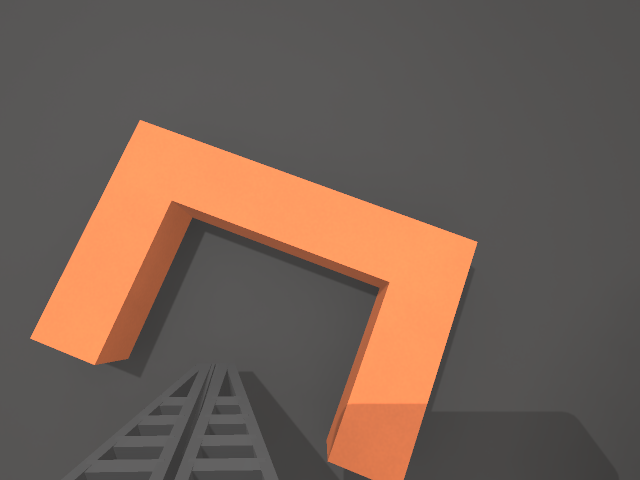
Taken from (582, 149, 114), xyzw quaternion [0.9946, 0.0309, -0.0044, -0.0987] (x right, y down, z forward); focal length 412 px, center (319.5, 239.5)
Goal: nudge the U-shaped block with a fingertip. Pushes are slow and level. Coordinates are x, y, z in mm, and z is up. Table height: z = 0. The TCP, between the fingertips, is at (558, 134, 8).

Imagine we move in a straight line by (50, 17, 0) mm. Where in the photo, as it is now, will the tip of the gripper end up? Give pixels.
(420, 322)

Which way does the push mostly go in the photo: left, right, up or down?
right

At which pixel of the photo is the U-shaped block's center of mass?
(273, 266)

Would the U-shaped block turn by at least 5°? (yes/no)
yes
